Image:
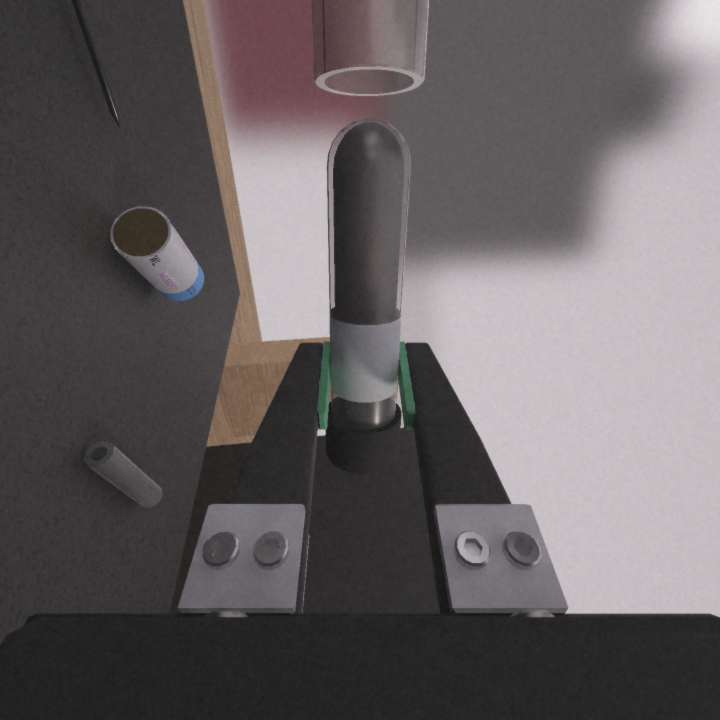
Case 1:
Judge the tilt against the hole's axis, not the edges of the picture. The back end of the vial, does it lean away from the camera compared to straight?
Yes

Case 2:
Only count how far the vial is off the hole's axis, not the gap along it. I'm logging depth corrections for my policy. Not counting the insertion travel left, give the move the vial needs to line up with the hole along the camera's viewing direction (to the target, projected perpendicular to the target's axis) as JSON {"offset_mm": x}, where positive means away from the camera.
{"offset_mm": 13}
